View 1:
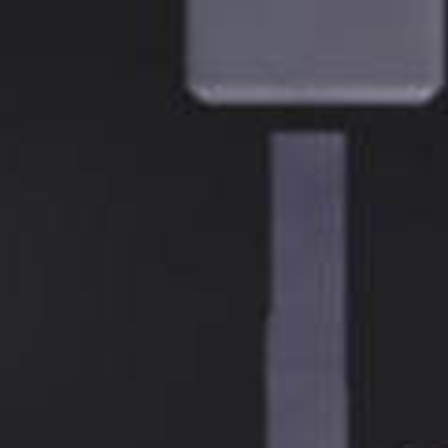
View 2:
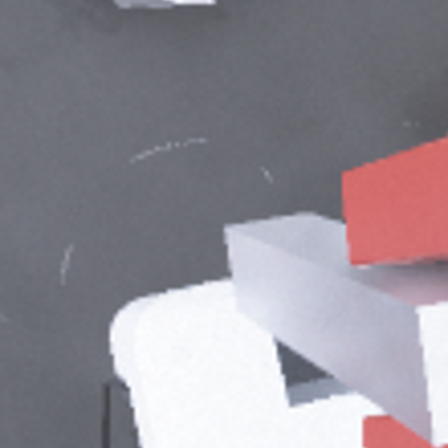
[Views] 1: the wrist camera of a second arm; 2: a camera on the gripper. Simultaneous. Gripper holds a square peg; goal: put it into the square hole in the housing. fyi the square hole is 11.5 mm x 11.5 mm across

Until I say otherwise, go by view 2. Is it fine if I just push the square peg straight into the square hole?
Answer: No. Swing the square peg's back end 7 deg up in the image, pivoting on its tip. Twist it 3 deg counterclockwise, as seen from its back end. Shift the square peg 7.7 mm right and 10.4 mm down in the image. Then push it straight in.
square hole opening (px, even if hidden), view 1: (268, 91)
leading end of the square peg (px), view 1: (307, 132)
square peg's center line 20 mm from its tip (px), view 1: (306, 276)
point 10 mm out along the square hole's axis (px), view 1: (268, 166)
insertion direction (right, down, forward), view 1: [0.00, -1.00, 0.04]
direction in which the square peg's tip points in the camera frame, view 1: [0.00, -0.99, 0.16]
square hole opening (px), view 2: (324, 350)
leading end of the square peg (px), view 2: (272, 262)
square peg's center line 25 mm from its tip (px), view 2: (319, 283)
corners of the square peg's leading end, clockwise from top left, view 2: (224, 226), (308, 212), (320, 297), (237, 311)
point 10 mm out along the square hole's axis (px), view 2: (341, 352)
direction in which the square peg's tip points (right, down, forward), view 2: [0.02, -0.19, 0.98]
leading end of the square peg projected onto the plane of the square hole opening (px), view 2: (263, 264)
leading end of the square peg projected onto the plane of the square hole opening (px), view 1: (307, 83)

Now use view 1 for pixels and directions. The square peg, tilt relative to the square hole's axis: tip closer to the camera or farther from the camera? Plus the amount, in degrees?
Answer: 7 deg farther

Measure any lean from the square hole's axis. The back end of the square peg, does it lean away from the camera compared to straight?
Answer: No

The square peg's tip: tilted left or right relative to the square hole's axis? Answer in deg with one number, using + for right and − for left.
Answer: 0

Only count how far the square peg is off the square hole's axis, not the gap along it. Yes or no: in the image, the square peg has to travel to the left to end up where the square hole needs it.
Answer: Yes

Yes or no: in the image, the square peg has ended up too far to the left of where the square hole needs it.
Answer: No
